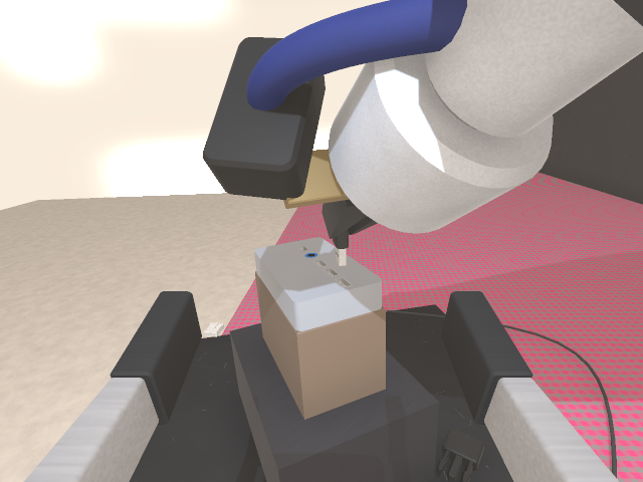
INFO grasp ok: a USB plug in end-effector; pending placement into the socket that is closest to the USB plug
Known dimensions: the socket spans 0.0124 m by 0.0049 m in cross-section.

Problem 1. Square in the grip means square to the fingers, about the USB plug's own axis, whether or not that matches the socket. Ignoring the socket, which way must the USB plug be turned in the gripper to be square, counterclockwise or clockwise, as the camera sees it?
It must be turned counterclockwise in the gripper.

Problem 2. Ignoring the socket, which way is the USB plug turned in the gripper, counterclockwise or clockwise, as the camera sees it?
It's turned clockwise in the gripper.

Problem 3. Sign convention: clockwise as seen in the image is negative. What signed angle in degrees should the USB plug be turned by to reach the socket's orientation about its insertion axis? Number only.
16

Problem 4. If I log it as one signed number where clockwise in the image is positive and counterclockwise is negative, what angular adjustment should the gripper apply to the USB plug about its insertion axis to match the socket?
-16°

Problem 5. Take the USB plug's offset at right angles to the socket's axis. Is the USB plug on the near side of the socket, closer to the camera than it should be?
Yes

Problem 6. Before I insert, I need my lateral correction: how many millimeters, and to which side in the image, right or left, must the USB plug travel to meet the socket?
1 mm, right
